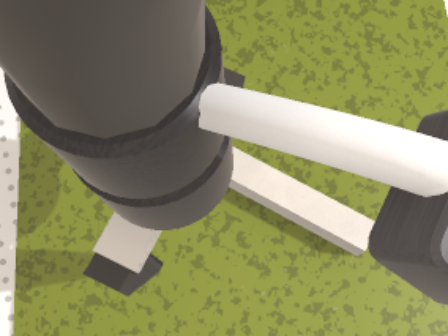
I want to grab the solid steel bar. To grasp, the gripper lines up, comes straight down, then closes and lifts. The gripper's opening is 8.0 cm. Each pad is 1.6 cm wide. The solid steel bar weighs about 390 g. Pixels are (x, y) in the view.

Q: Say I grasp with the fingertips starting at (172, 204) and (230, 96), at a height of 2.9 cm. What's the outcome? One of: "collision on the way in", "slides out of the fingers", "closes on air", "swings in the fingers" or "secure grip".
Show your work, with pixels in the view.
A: Way in: clear.
Between the pads: nothing. They close 0.8 cm short of it.
Answer: closes on air
